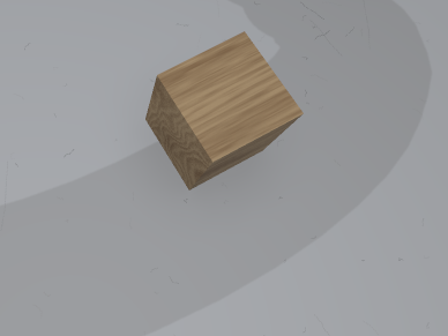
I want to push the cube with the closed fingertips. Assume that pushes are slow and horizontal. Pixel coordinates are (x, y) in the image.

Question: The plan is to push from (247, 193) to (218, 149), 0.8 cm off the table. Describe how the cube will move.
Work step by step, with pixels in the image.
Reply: In the image, it goes mostly up.
The center of mass is at (214, 116). Projected to the push's height, it's at (206, 130).
The push's line passes through the center of mass.
Pushing up, through the center of mass, slides it with almost no turn.
Answer: It slides along with almost no turn.
